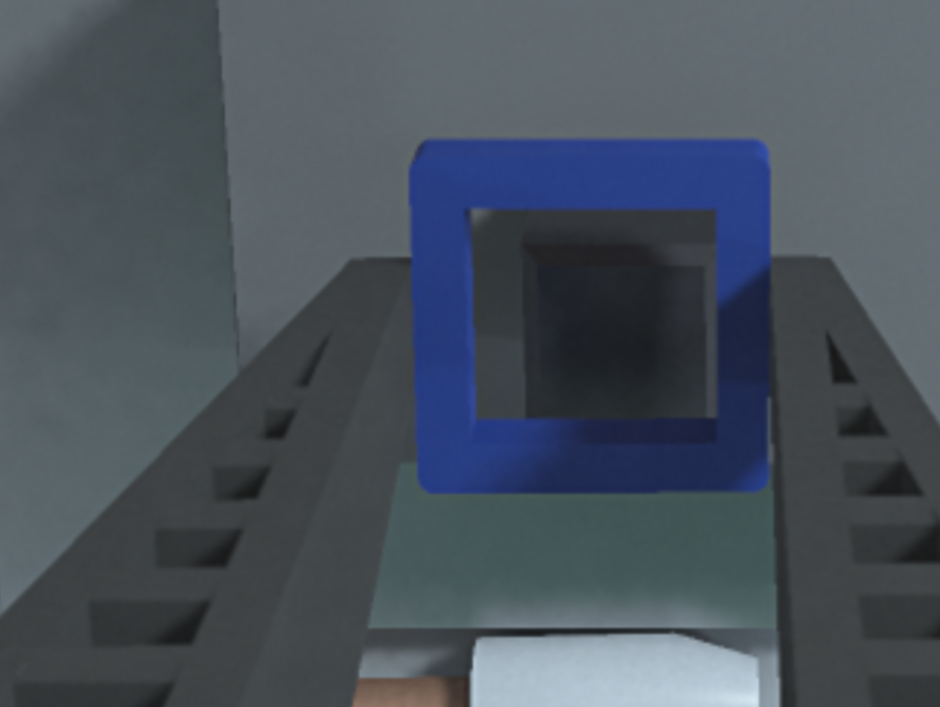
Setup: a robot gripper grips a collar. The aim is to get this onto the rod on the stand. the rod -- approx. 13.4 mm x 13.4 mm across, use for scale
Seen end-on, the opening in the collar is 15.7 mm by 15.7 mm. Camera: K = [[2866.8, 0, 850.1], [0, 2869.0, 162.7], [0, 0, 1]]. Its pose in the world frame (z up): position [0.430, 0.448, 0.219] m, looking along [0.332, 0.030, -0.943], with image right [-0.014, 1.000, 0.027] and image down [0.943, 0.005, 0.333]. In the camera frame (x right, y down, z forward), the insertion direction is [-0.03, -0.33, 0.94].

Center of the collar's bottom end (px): (594, 304)
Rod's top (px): (622, 343)
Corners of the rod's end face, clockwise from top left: (537, 265), (705, 266), (705, 419), (541, 418)
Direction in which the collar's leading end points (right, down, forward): [-0.05, -0.27, 0.96]
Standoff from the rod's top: 5.3 mm
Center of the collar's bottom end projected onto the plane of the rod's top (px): (599, 274)
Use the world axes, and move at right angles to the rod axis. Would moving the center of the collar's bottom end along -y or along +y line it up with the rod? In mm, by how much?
1.5 mm +y
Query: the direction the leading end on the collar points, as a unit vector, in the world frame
[0.07, -0.02, -1.00]
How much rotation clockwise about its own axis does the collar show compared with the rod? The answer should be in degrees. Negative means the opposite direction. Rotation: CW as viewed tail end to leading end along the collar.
0
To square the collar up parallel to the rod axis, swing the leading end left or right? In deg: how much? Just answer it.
0°
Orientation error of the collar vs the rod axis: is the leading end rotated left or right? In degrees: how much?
0°
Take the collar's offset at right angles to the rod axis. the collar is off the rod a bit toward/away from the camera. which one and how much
toward, 4.7 mm
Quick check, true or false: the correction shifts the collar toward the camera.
False
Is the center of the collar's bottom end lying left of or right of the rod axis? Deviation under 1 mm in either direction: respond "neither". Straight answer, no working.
Left
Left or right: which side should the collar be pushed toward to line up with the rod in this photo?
right
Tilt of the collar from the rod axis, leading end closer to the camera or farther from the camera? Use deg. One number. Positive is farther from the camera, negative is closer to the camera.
+4
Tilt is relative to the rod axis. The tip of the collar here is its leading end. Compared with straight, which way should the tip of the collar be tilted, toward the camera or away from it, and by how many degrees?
Toward the camera, 4°
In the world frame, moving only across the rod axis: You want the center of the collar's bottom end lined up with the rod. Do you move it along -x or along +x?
+x
